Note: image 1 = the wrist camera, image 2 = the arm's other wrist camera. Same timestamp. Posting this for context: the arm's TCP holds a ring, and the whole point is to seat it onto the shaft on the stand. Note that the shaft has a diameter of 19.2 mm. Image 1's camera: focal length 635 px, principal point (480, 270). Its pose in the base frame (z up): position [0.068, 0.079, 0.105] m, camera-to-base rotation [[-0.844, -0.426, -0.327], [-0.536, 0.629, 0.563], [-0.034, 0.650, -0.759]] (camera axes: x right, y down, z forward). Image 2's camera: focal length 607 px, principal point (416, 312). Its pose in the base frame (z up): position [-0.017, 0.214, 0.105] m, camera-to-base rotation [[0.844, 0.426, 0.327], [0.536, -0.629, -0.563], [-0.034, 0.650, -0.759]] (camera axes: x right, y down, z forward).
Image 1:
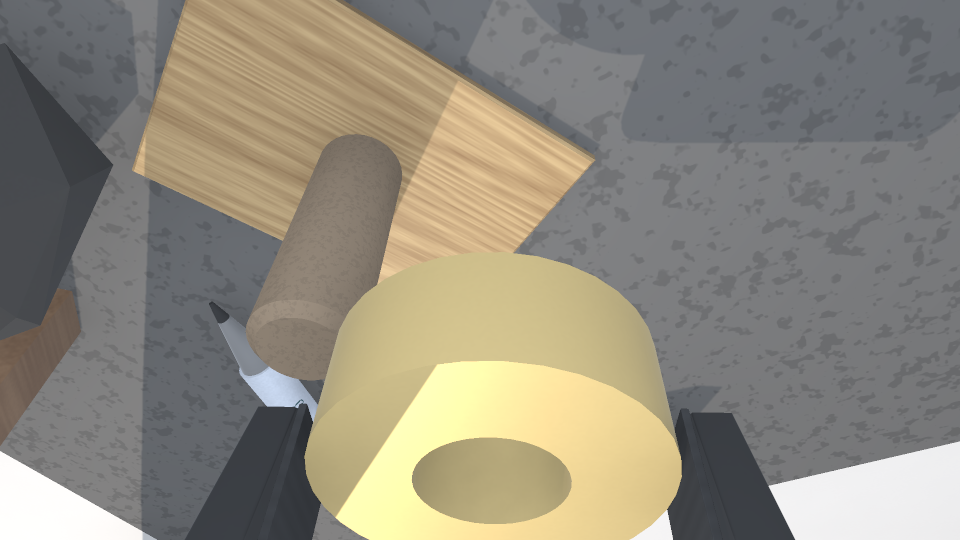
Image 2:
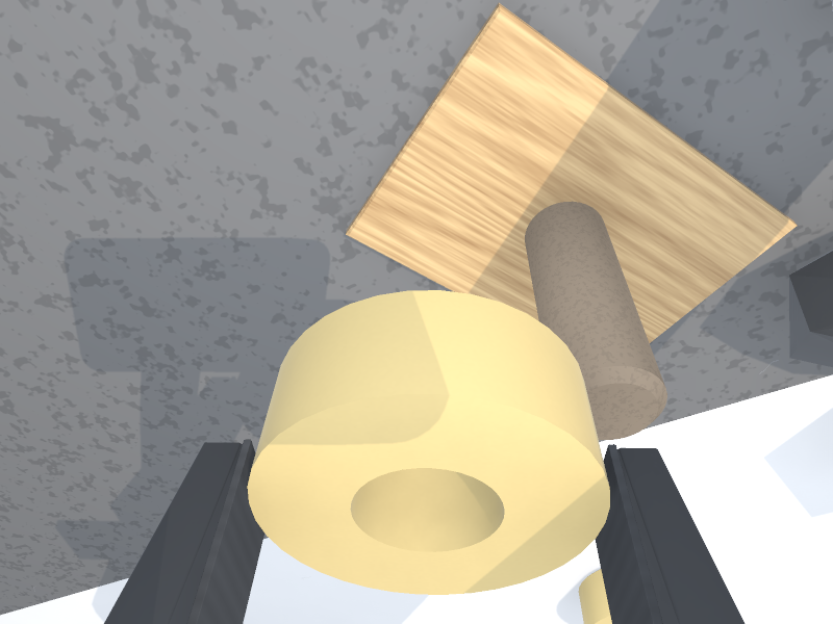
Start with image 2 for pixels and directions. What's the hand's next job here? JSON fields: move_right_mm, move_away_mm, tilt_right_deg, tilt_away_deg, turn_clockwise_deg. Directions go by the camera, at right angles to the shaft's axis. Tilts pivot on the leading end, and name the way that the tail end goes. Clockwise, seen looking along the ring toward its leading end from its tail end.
{"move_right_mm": 30.7, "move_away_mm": 8.4, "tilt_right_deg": 0, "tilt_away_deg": 0, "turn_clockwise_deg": 0}
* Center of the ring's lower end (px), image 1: (493, 374)
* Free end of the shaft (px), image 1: (301, 350)
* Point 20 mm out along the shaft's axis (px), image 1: (266, 456)
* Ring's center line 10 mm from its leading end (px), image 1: (492, 425)
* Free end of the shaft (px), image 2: (612, 412)
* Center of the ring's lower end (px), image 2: (429, 408)
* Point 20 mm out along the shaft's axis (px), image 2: (641, 517)
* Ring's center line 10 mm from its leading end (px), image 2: (428, 456)
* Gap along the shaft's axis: 0.002 m
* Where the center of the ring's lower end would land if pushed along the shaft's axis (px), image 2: (429, 399)
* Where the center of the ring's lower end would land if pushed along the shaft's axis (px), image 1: (494, 364)
